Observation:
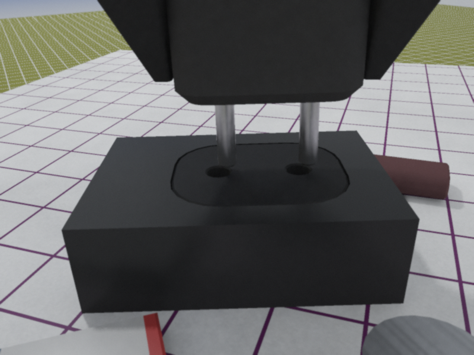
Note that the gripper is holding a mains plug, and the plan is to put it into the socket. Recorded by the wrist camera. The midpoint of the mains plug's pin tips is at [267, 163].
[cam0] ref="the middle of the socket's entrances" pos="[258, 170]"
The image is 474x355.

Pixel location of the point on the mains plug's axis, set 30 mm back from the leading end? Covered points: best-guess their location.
[266, 31]
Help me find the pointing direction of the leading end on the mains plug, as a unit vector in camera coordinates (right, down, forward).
[0.04, 0.90, 0.43]
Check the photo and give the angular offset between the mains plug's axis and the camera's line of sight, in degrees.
66°
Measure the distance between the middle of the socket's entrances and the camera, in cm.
10.6 cm
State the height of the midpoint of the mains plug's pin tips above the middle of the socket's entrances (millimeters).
2 mm
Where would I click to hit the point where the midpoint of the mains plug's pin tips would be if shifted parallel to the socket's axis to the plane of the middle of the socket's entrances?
[267, 170]
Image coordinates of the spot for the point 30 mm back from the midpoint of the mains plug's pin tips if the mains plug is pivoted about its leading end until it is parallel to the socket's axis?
[268, 32]
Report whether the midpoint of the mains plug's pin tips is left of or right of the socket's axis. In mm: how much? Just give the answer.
right, 2 mm
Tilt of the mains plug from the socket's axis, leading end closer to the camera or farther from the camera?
closer
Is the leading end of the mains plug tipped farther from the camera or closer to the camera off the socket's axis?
closer
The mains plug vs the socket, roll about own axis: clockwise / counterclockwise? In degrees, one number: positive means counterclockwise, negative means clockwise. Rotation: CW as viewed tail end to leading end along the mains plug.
-2
